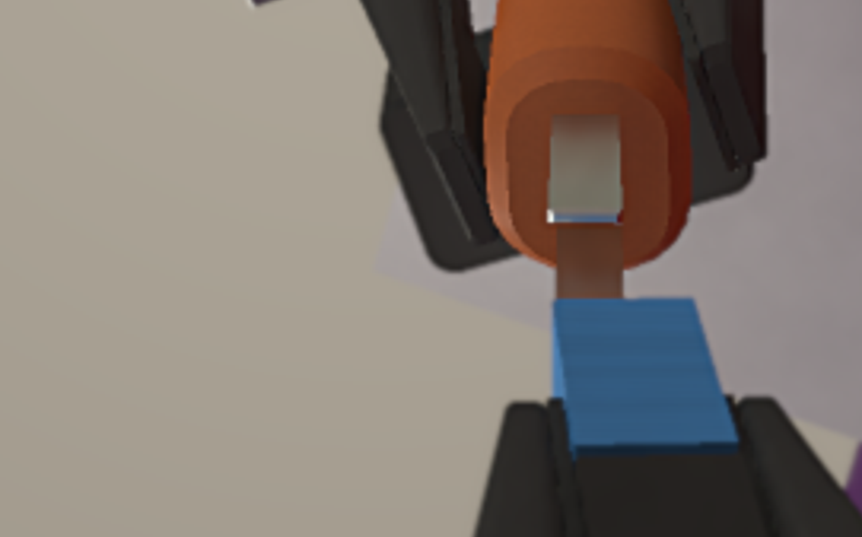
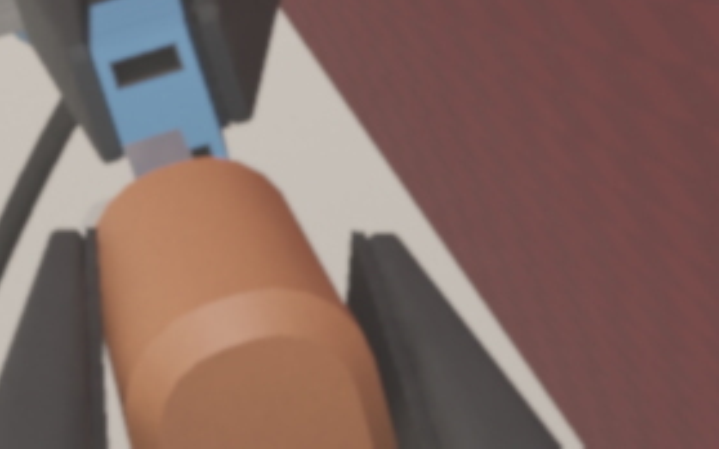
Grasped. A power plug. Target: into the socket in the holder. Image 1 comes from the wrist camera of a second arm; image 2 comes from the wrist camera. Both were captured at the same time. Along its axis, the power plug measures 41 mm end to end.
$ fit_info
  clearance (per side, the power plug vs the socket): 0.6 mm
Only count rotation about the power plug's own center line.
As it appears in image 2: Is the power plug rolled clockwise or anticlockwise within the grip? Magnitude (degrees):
Anticlockwise, 16.3°
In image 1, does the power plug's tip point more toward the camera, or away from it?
Toward
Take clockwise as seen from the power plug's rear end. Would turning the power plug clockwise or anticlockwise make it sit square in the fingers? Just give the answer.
Clockwise
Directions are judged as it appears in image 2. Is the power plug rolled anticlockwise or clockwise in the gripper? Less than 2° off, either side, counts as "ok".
Anticlockwise
